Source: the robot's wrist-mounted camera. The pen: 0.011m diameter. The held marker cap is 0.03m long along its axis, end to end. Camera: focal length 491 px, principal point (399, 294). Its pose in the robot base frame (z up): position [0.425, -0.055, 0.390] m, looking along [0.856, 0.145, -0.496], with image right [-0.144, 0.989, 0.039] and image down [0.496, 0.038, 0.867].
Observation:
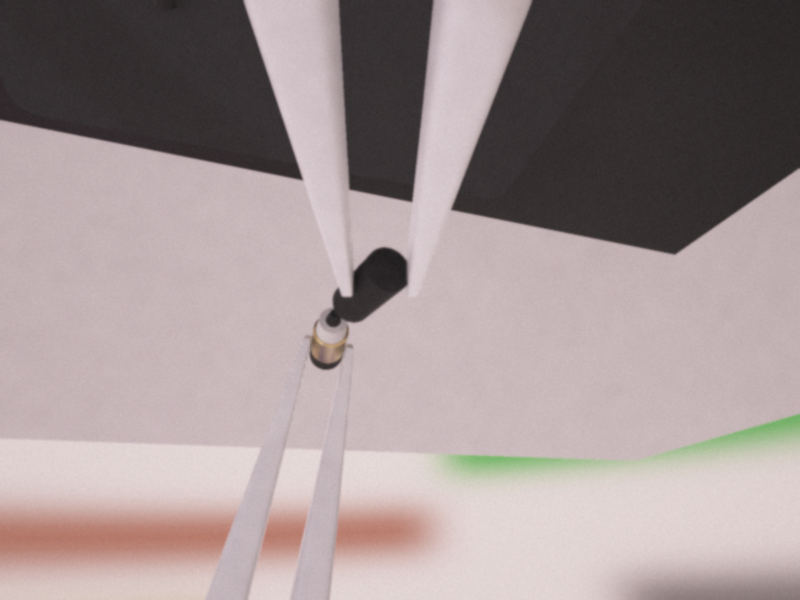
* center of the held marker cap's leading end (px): (351, 303)
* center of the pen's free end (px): (334, 313)
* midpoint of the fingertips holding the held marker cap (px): (379, 281)
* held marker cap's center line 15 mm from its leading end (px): (368, 287)
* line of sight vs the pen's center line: 25°
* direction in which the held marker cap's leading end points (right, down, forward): [-0.43, 0.34, 0.84]
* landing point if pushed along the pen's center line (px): (349, 311)
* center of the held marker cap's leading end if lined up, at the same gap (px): (336, 305)
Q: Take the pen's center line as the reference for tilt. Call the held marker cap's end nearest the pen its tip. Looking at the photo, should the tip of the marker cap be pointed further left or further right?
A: It should be pointed further right.
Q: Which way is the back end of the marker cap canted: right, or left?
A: It's canted right.
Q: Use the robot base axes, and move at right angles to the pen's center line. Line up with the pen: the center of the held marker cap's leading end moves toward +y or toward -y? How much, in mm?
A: 5 mm -y
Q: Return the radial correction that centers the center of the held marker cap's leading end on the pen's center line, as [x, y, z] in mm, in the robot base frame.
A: [-0.2, -5.0, 1.1]
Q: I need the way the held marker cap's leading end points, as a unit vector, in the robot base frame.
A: [0.94, -0.30, -0.14]
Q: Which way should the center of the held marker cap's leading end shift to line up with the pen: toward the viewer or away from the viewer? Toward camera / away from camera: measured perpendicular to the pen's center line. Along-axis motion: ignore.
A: toward
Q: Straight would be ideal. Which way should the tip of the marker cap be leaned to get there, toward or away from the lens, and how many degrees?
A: Toward the lens, 3°
